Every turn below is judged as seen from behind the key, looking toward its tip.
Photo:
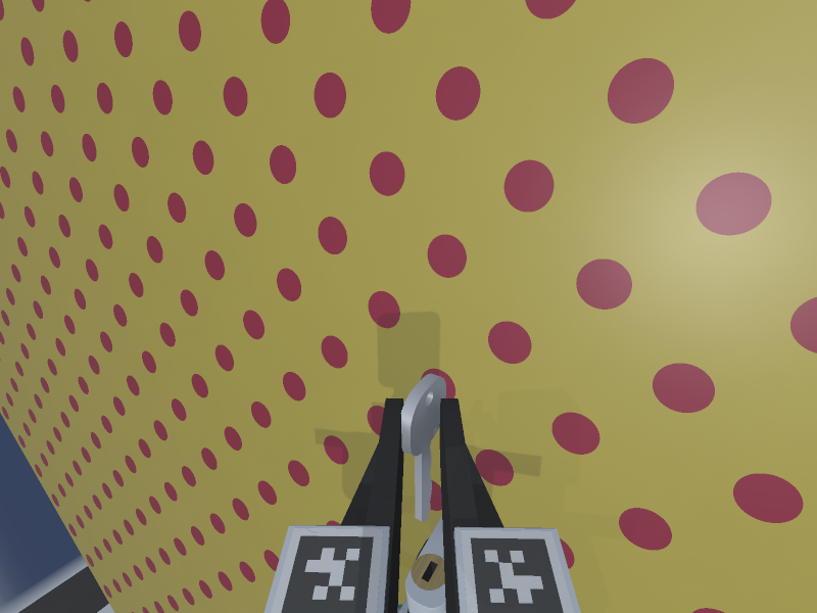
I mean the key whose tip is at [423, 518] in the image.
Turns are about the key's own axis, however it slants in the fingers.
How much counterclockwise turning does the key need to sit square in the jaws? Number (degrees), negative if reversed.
+29
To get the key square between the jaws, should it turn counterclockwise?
Yes
